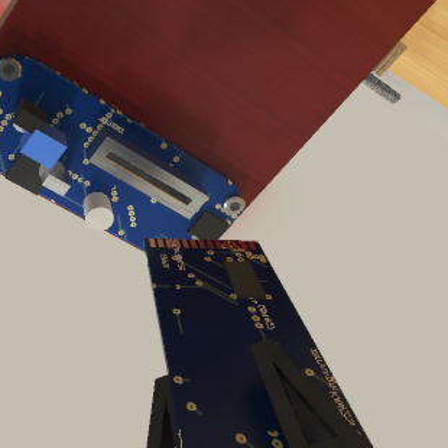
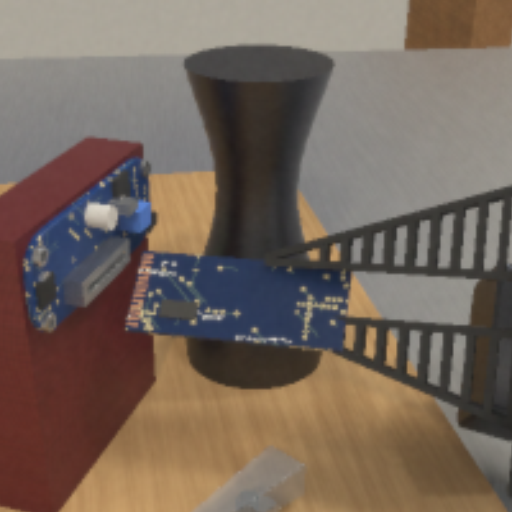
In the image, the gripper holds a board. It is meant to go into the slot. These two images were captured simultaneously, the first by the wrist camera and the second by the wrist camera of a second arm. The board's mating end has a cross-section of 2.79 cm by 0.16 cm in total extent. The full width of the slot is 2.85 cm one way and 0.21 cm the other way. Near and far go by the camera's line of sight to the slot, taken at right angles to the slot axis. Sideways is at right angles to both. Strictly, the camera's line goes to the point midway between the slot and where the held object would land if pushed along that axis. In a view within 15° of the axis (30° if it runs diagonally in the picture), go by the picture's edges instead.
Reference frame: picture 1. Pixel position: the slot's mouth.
[150, 179]

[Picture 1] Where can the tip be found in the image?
[199, 241]

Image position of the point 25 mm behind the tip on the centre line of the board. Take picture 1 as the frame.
[226, 313]

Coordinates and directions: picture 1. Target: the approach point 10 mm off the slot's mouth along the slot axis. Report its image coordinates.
[159, 199]

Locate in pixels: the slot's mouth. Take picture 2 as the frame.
[107, 271]

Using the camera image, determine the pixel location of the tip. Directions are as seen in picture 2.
[134, 290]

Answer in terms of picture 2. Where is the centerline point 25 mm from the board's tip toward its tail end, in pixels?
[212, 297]

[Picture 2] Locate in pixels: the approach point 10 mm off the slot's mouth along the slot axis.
[135, 275]

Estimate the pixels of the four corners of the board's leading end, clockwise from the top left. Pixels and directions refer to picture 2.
[142, 250], [143, 253], [125, 331], [124, 329]

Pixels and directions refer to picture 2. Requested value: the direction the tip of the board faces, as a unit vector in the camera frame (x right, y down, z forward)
[-0.98, -0.10, 0.18]

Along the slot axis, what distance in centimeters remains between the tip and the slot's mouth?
1.56 cm

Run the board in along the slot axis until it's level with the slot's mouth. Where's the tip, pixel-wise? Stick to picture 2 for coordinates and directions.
[89, 283]

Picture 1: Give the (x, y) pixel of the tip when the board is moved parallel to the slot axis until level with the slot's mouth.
[182, 206]

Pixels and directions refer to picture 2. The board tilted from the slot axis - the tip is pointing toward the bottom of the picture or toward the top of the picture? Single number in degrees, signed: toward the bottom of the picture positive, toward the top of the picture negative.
4

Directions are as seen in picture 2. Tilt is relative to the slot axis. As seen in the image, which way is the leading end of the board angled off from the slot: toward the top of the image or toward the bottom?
bottom

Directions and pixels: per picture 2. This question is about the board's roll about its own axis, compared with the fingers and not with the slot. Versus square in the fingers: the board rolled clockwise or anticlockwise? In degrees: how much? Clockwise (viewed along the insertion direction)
clockwise, 28°

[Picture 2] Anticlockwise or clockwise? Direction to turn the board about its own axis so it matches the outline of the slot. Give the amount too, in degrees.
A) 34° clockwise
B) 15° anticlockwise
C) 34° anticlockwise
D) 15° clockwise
A

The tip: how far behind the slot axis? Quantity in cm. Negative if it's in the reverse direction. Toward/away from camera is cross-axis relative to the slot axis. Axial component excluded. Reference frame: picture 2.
-1.23

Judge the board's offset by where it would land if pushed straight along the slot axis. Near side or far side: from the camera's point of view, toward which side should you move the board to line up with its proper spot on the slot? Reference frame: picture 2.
Far side

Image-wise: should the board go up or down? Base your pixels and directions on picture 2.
Up

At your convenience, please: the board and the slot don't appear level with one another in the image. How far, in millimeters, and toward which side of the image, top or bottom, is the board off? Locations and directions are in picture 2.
Toward the bottom, 4.6 mm

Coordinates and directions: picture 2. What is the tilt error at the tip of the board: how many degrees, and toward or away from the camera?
6° toward the camera
